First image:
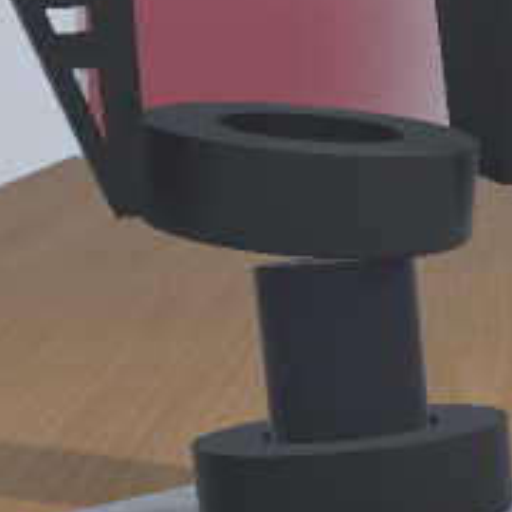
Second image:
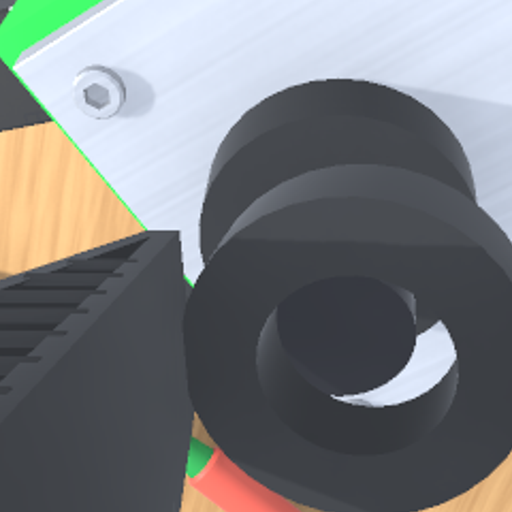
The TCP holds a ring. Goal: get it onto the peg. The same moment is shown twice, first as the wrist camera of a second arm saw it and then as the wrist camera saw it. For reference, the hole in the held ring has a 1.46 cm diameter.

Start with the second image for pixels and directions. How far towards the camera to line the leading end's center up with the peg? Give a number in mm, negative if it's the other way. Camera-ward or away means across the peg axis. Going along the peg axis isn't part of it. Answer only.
-3.6
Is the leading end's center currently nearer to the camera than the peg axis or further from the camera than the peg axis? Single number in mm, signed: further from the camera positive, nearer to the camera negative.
-3.6
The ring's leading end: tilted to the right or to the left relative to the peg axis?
right
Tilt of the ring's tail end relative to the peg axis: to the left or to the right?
left
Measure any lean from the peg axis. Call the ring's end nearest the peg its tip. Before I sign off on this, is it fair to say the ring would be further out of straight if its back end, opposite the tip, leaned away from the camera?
No
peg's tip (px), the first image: (333, 259)
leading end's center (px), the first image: (305, 223)
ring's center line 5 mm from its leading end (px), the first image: (309, 159)
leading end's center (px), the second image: (368, 324)
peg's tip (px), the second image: (337, 336)
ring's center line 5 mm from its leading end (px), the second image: (360, 354)
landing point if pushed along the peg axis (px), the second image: (368, 301)
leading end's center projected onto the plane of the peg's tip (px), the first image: (310, 263)
